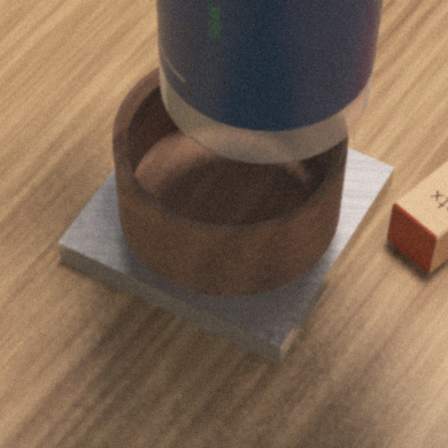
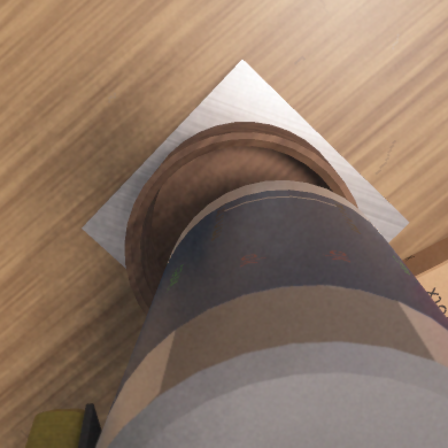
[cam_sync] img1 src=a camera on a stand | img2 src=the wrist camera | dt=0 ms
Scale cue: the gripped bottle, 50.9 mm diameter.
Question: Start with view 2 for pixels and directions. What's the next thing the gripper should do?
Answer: Move the gripped bottle 0.7 cm to the left and 0.4 cm nearer to the camera. Then guide it straight in.
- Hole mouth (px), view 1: (230, 136)
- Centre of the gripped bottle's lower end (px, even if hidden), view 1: (265, 87)
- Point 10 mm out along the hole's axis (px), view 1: (230, 110)
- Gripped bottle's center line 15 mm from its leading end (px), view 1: (267, 42)
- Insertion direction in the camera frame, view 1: [-0.02, 0.49, 0.87]
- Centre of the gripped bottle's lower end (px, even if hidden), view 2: (279, 291)
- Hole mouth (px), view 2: (245, 252)
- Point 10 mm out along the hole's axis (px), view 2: (245, 264)
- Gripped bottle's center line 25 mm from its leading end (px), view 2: (286, 335)
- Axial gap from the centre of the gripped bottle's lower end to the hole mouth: 2.0 cm
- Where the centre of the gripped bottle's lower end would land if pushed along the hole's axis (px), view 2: (276, 264)
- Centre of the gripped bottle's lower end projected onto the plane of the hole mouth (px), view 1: (262, 140)
